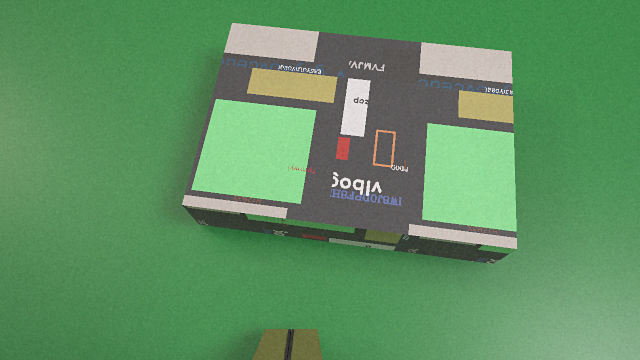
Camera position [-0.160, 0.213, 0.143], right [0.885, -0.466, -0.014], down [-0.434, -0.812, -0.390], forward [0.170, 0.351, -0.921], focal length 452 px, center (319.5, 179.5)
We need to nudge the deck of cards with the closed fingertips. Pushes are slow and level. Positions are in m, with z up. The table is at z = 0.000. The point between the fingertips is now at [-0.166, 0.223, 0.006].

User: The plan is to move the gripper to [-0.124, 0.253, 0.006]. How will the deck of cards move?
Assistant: It slides, and turns counterclockwise by about 10° (seen from above).

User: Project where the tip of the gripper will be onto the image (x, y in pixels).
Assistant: [366, 196]

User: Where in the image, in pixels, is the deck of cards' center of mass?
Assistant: [356, 137]

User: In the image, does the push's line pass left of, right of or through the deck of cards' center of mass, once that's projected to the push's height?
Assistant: Right of it

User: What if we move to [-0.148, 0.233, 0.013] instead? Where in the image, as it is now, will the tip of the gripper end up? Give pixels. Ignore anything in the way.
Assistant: [331, 282]
